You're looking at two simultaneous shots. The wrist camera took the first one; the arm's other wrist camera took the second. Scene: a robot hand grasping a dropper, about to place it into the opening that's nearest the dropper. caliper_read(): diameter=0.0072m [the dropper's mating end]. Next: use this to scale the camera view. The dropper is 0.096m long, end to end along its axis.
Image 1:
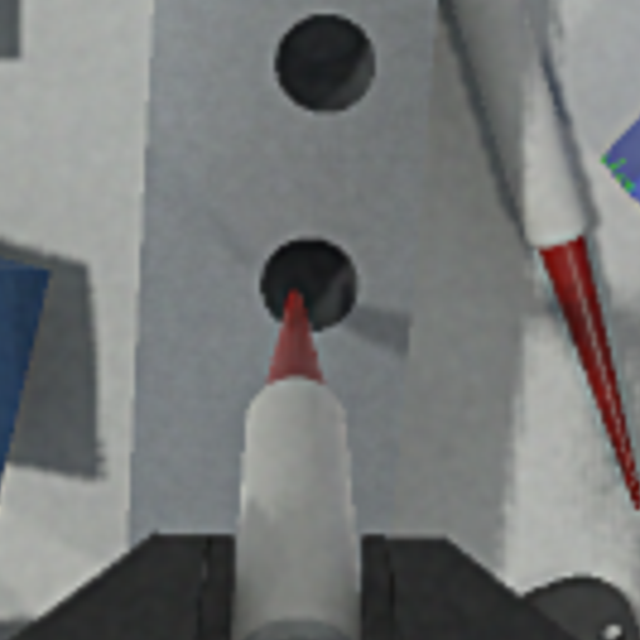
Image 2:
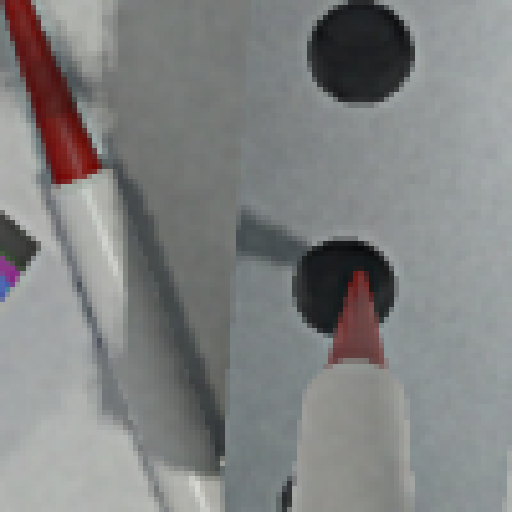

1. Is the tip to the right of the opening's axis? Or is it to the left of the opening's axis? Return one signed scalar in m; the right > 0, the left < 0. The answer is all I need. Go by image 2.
0.0017

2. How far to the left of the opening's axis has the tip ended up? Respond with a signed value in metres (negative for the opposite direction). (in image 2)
-0.0017

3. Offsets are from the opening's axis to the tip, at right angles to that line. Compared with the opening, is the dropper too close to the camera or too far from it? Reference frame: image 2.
Too close

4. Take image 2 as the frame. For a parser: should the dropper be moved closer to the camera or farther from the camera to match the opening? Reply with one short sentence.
It should be moved farther from the camera.

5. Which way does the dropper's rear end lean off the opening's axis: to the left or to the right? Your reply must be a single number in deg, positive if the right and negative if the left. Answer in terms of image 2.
-0.5
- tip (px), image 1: (294, 296)
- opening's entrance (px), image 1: (309, 285)
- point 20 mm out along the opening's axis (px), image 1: (309, 334)
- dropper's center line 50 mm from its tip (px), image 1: (295, 444)
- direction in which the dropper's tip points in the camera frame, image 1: [0.00, -0.19, 0.98]
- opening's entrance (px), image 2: (344, 288)
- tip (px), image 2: (359, 278)
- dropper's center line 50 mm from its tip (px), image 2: (354, 431)
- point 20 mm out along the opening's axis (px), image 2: (342, 340)
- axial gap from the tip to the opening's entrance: 0.0004 m
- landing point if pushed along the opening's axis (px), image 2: (359, 277)
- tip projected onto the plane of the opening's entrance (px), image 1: (294, 295)
